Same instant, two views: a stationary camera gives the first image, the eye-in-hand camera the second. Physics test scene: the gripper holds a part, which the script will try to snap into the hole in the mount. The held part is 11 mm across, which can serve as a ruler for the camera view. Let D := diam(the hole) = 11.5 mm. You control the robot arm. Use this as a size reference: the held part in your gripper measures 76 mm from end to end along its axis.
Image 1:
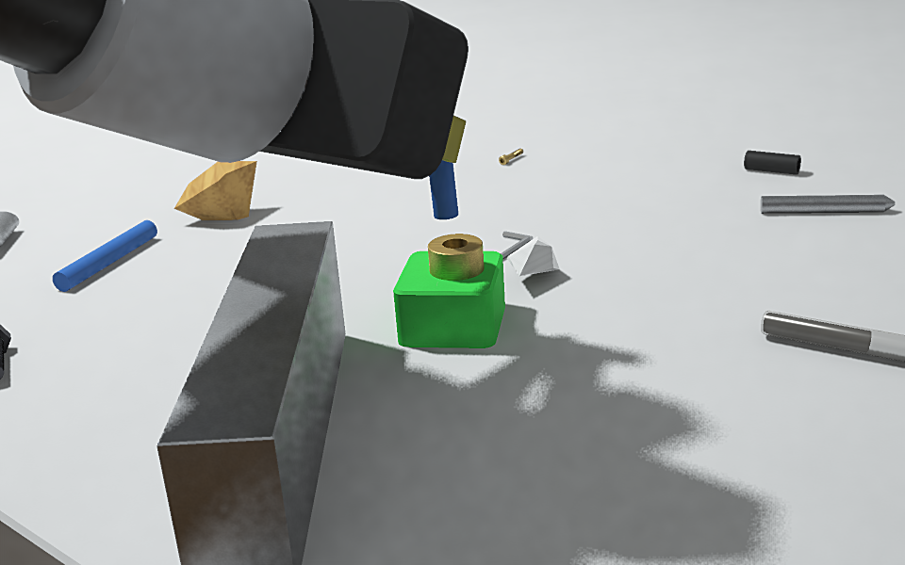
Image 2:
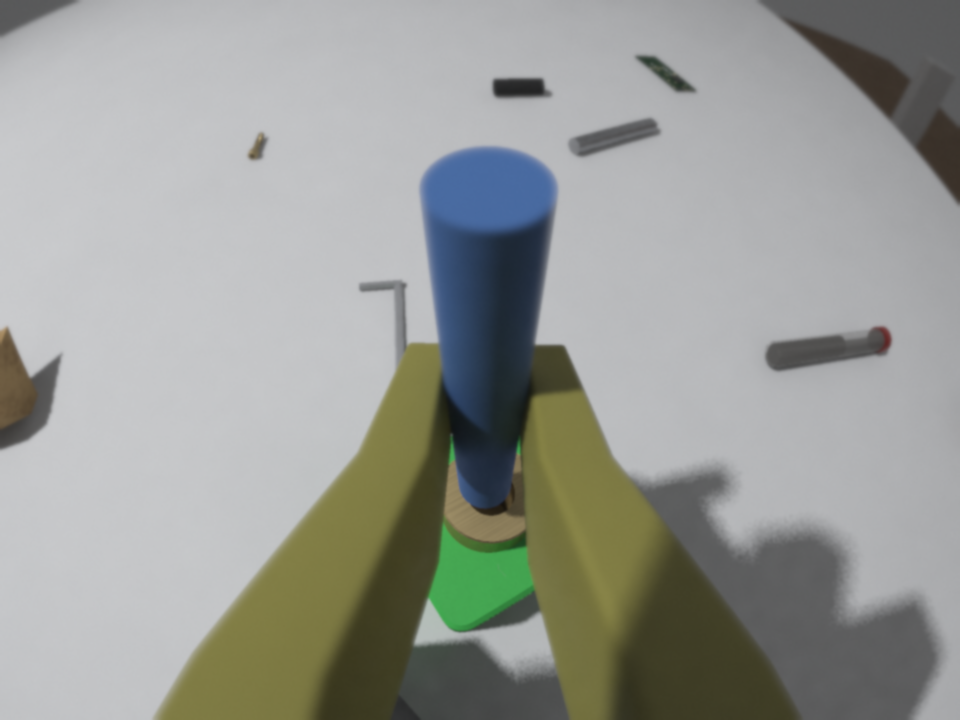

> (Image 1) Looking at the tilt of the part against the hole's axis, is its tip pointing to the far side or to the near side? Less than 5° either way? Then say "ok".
ok

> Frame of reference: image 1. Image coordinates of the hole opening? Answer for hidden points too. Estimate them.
(455, 243)

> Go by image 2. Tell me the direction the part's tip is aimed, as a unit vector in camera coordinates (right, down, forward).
[0.00, 0.52, 0.86]

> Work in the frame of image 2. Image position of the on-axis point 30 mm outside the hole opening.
(500, 444)

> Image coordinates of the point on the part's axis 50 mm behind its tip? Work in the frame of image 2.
(486, 358)

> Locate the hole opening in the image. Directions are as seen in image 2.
(491, 492)

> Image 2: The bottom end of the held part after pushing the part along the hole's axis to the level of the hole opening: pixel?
(481, 501)

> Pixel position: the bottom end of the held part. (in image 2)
(484, 483)

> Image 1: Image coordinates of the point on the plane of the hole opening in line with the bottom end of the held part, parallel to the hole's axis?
(448, 244)

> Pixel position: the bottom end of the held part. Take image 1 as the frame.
(446, 215)

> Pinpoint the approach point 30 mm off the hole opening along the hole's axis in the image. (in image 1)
(450, 179)

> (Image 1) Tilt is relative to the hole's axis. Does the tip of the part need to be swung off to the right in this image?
No.
